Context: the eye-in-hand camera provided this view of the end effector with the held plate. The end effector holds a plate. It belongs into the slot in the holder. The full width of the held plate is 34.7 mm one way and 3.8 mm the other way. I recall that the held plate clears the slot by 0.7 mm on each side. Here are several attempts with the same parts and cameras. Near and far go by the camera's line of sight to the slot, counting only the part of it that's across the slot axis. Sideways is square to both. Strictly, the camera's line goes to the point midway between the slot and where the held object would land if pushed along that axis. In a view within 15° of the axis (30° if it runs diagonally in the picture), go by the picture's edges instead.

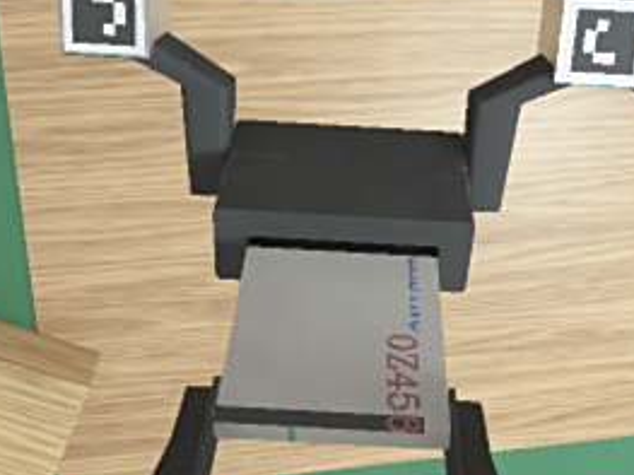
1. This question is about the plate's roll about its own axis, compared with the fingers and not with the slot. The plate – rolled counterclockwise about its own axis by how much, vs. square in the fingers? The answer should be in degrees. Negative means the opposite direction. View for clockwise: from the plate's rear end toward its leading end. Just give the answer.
0

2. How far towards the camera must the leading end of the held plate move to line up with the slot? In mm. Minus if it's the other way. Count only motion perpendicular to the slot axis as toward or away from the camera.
0

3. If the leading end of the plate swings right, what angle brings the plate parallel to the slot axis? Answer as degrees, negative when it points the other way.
0

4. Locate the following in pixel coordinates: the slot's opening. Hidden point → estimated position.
(342, 252)

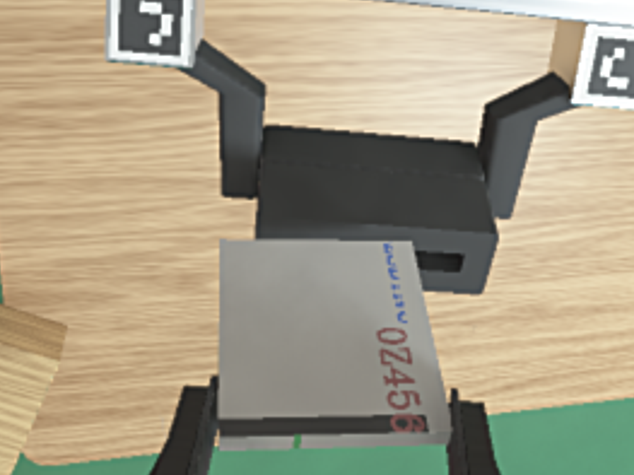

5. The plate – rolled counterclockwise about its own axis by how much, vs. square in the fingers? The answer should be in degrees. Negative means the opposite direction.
-4

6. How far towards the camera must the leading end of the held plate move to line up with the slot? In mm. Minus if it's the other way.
-12

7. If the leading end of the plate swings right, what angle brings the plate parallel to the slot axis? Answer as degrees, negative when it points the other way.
4

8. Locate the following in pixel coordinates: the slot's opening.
(373, 257)

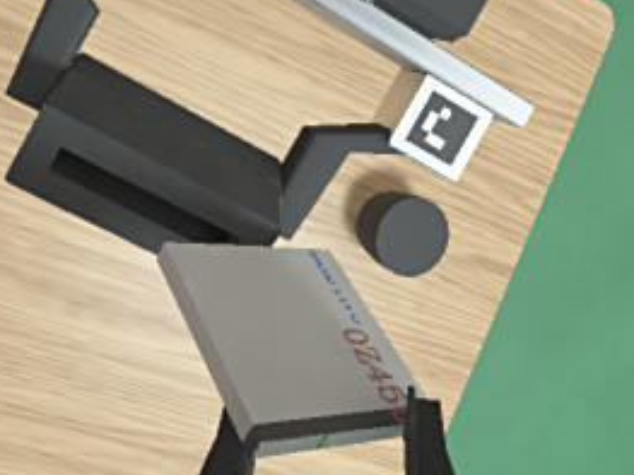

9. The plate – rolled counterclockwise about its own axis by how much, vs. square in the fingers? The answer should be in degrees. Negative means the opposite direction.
-28

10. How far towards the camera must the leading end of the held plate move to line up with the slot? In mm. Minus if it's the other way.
2

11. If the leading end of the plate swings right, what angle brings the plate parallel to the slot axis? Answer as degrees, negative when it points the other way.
27

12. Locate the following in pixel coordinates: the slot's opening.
(147, 205)

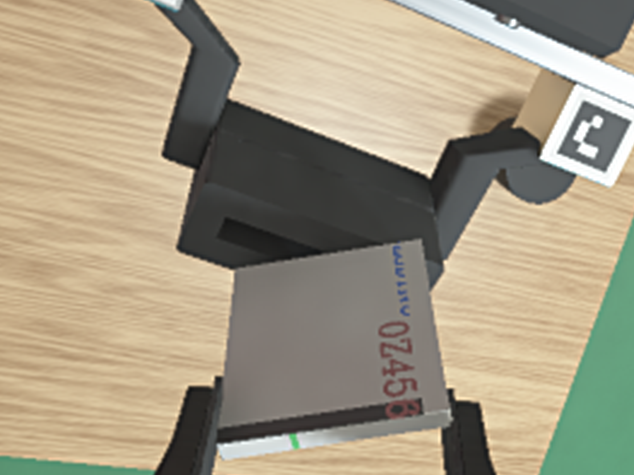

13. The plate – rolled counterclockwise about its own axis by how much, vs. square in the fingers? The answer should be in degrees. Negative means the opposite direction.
13

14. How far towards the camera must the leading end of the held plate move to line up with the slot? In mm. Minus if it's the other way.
0

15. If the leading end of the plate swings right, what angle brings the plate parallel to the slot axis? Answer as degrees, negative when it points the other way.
1

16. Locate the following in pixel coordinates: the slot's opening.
(312, 259)

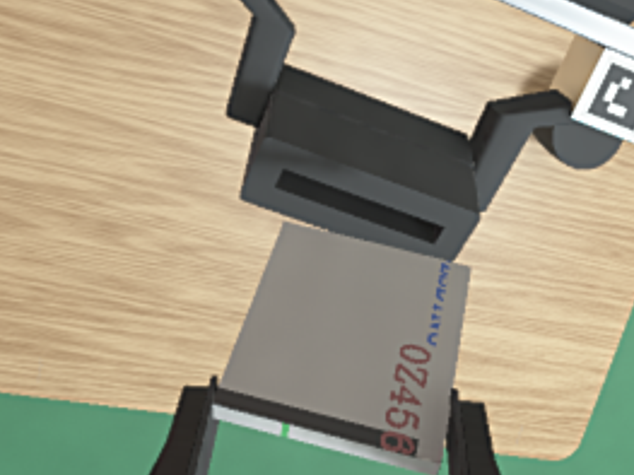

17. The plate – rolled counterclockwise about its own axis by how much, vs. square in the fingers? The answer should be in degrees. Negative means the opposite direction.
-5

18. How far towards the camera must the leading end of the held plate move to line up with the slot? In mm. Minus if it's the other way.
-7

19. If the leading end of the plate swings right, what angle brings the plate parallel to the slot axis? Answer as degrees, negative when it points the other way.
-10

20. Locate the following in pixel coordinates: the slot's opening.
(360, 207)

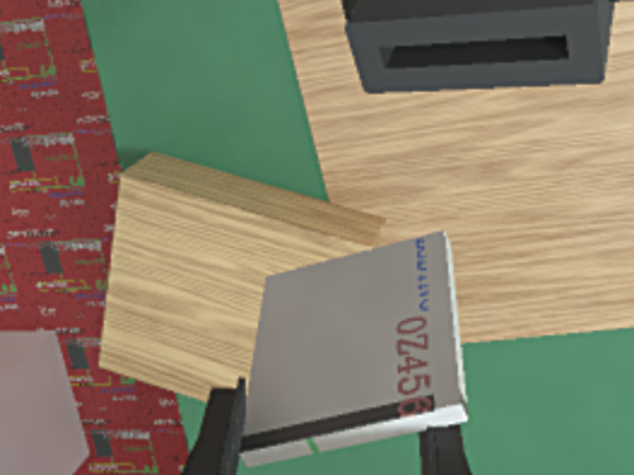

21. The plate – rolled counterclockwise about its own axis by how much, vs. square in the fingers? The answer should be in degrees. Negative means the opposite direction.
23

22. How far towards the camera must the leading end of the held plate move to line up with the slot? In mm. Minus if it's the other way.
27

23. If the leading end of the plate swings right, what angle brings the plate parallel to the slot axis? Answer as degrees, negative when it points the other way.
12

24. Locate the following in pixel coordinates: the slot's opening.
(470, 53)

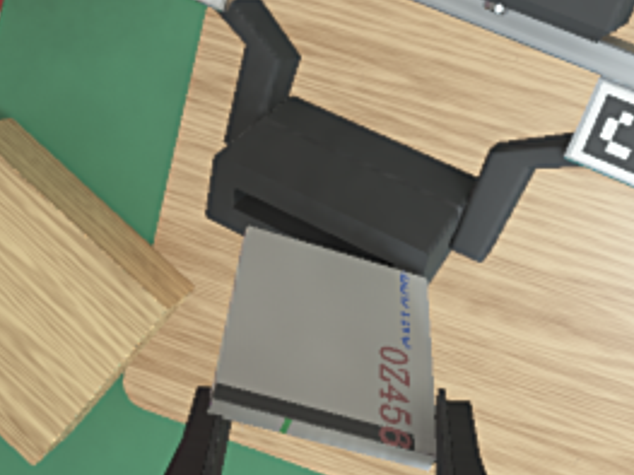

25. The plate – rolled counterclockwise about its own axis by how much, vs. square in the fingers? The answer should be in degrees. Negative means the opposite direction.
-17

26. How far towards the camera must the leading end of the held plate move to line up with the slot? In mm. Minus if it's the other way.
-8

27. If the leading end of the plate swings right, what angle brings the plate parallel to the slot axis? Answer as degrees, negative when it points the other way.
22

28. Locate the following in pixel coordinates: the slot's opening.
(310, 235)

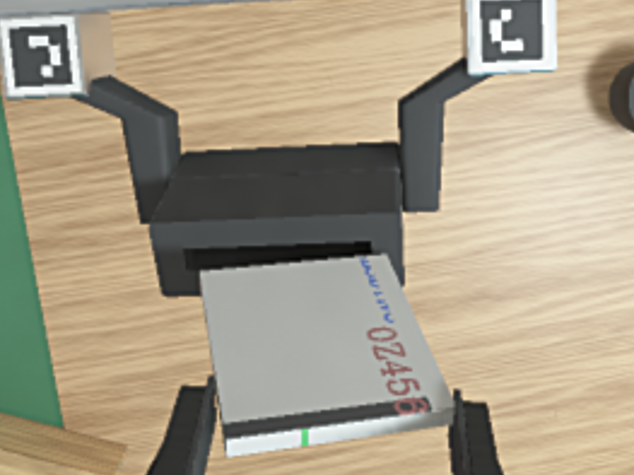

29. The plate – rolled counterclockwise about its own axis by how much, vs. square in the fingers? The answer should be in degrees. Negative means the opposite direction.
-1

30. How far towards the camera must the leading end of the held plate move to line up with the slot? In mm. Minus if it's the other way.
-1

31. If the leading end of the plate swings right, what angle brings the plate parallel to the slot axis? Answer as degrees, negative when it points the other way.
16

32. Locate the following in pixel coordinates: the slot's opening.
(277, 256)
